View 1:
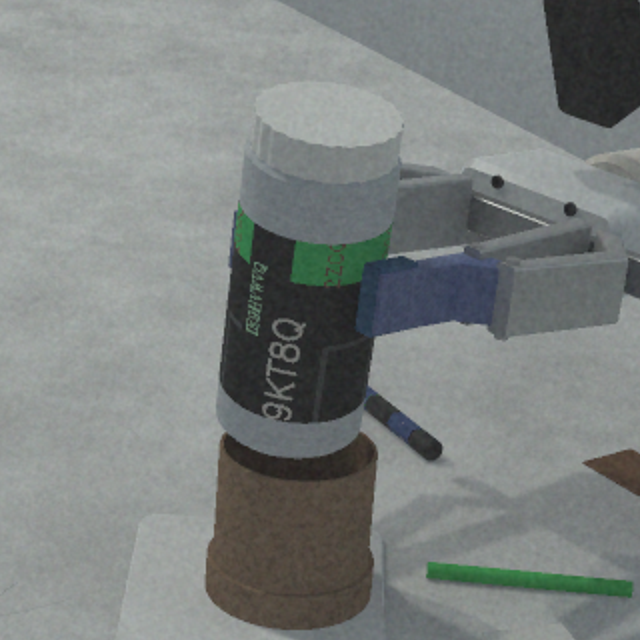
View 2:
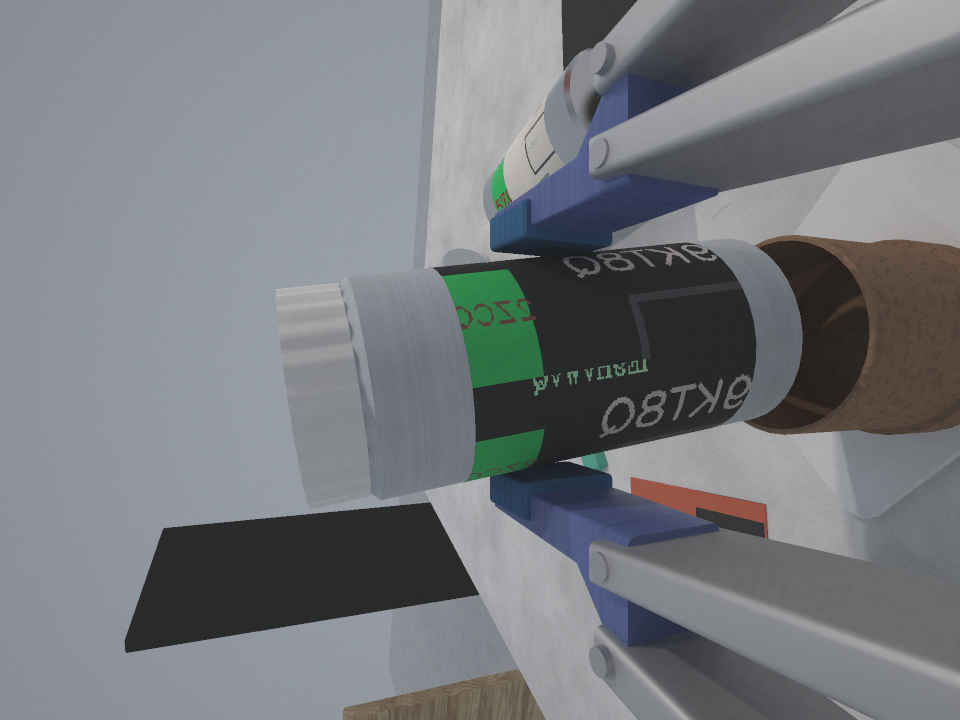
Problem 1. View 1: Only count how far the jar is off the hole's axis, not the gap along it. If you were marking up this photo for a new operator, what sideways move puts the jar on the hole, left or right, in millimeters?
Right, 4 mm
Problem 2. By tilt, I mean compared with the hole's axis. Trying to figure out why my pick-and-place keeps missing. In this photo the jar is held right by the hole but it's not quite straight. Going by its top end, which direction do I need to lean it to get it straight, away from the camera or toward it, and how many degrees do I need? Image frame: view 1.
Away from the camera, 8.9°
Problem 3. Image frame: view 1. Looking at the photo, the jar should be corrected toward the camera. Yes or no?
No
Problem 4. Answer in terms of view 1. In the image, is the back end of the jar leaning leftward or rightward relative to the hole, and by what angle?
Rightward, 2.9°
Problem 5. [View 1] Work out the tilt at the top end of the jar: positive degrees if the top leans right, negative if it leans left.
+2.9°
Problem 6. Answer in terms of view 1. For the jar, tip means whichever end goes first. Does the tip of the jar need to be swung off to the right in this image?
Yes.
